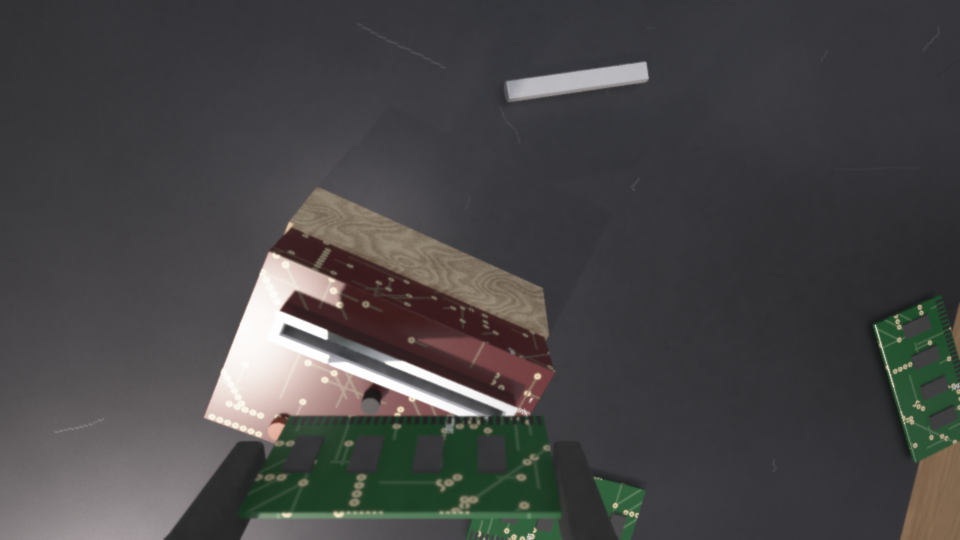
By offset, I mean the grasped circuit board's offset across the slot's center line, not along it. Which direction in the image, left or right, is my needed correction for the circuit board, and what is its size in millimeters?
Left, 7 mm
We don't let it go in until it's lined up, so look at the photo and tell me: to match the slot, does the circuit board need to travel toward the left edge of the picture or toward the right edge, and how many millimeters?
Toward the left edge, 7 mm
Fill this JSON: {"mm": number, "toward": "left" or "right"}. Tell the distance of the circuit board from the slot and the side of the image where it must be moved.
{"mm": 7, "toward": "left"}
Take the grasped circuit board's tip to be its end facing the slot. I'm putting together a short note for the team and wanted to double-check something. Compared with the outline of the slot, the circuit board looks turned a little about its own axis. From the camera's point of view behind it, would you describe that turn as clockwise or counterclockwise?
Counterclockwise
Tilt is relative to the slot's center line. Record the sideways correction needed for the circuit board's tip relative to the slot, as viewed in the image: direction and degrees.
Left, 2°
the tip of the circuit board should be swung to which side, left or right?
left
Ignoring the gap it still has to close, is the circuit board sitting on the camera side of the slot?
No
